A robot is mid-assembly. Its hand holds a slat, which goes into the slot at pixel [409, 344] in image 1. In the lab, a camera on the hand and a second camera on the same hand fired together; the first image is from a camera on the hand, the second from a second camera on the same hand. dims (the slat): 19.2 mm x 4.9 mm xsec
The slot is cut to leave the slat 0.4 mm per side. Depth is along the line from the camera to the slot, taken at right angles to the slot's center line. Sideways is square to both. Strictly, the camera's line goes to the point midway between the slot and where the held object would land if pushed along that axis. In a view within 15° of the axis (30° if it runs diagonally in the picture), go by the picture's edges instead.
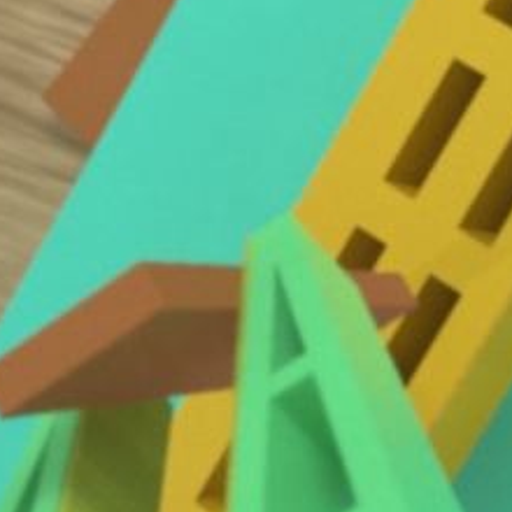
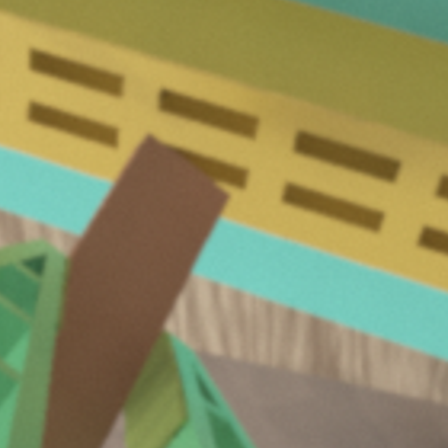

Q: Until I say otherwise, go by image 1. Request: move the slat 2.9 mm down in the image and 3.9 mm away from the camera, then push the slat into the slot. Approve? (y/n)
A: No. That move goes the wrong way. Turn the slat 26.6 degrees counterclockwise, as seen from its back end. Move the slat 2.9 mm down in the image and 3.9 mm toward the camera. Then guide it straight in.

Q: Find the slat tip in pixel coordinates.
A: [351, 326]

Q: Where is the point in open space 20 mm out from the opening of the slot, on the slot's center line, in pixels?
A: [358, 349]

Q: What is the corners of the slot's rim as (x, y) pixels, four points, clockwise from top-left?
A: [429, 272], [462, 294], [389, 416], [357, 393]

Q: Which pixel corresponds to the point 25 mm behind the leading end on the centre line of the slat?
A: [273, 330]

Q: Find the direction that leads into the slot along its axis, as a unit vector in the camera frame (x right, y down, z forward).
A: [0.36, 0.07, 0.93]

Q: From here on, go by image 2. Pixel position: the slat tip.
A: [183, 170]

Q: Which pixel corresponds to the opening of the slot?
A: [207, 113]

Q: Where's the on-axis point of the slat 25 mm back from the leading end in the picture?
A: [134, 257]

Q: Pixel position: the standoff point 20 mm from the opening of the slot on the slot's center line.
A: [171, 177]

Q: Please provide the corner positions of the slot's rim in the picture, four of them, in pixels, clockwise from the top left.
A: [159, 86], [259, 117], [255, 140], [157, 110]

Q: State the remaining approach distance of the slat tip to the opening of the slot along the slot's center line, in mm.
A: 11.7 mm

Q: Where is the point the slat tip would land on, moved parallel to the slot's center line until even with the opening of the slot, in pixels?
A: [204, 133]

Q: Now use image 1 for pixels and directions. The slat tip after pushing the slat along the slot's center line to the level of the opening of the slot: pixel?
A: [381, 325]
